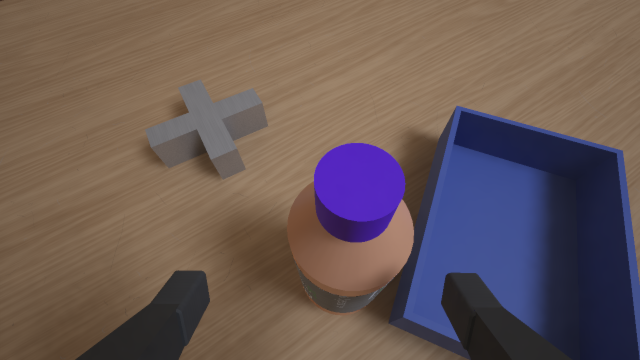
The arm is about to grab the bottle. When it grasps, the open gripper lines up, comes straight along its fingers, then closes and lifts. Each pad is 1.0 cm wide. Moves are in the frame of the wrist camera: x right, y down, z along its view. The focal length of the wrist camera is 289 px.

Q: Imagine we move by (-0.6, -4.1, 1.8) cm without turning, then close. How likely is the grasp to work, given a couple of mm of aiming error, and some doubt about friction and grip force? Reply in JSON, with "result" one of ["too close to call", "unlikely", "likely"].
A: {"result": "likely"}

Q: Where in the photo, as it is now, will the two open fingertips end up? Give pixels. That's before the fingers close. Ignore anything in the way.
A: (212, 159) and (406, 159)
